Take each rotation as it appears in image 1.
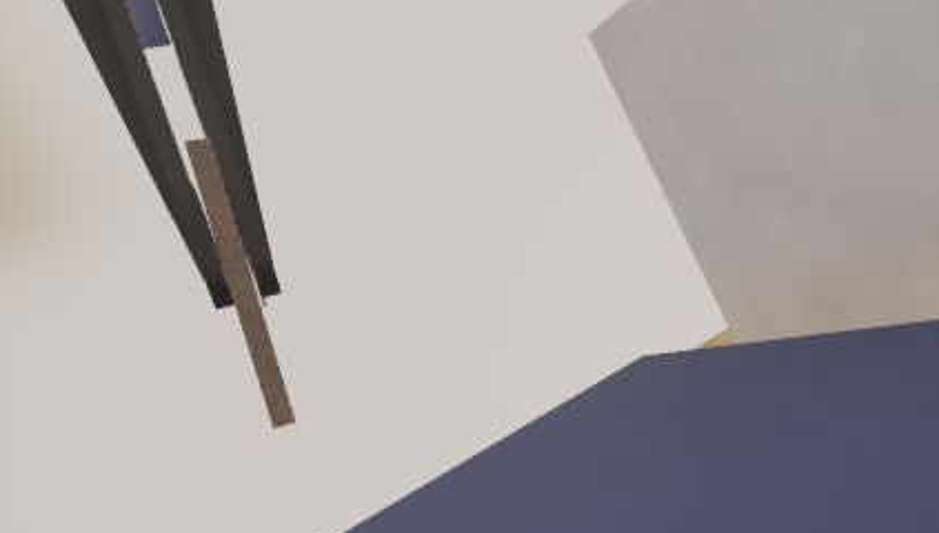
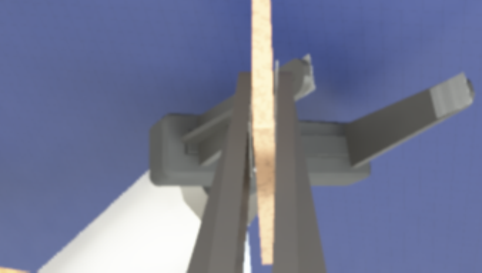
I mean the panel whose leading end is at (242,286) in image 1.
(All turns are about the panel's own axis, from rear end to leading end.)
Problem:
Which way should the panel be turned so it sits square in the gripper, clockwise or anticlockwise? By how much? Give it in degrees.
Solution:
Anticlockwise, 3°
